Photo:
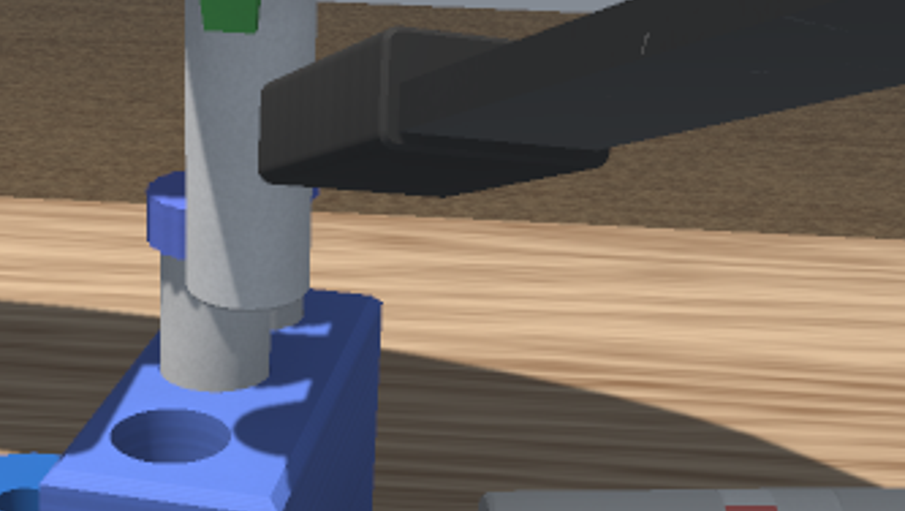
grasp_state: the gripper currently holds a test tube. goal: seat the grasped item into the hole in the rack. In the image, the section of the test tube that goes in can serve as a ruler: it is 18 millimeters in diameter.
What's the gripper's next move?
Swing the test tube's upper end 2° away from the camera, pivoting on its tip. Move the test tube 11.4 mm left and 1.4 mm away from the camera. Then slide it straight in.

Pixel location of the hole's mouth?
(170, 435)

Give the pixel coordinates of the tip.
(248, 289)

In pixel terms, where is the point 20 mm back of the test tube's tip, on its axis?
(249, 160)

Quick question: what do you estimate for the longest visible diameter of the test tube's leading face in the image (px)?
110

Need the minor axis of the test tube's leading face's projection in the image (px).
45

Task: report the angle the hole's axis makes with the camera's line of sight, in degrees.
63

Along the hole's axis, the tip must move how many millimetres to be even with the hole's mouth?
24.6 mm

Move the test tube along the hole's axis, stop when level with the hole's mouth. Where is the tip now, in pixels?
(245, 439)
